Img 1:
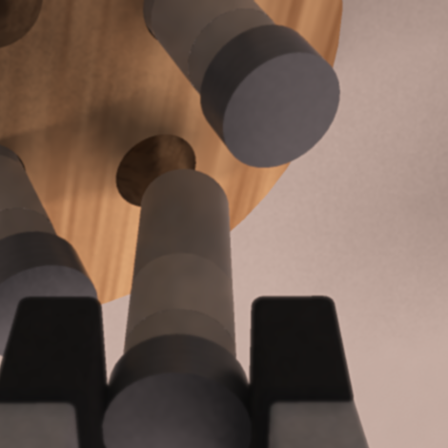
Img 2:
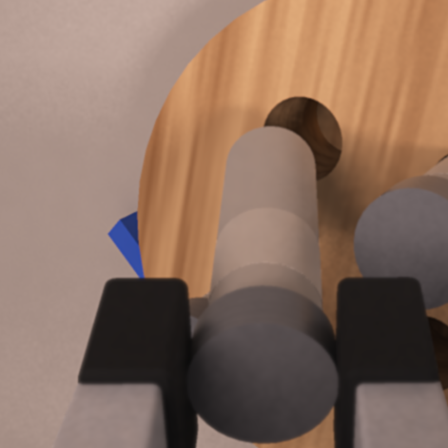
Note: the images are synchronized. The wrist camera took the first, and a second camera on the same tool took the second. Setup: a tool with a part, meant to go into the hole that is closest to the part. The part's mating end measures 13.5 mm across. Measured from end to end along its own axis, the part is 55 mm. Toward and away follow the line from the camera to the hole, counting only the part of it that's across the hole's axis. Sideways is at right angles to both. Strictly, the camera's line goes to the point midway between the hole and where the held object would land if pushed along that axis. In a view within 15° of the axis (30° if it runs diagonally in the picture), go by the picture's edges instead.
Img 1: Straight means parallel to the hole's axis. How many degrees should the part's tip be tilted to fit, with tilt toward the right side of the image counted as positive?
-15°
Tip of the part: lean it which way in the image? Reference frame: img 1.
Left
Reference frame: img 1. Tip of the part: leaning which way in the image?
Right
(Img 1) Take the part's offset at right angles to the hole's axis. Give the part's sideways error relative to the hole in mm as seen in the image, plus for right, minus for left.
+0.8 mm
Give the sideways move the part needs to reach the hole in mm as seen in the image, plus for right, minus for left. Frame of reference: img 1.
-0.8 mm
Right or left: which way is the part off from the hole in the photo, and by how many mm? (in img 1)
Right, 0.8 mm
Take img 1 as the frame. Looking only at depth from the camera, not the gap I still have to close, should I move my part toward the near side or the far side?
Toward the far side.
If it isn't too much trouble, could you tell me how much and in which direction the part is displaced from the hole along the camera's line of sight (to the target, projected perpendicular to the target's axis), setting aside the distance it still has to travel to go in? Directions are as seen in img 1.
1.4 mm toward the camera
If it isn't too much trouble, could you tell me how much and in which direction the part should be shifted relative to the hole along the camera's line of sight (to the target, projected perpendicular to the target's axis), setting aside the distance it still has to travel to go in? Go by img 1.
1.4 mm away from the camera
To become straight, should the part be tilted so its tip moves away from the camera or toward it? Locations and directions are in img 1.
It should be tilted so its tip moves toward the camera.
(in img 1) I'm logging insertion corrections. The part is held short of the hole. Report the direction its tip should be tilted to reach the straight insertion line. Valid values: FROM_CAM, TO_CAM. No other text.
TO_CAM
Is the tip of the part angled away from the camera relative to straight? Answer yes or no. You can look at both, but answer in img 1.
yes
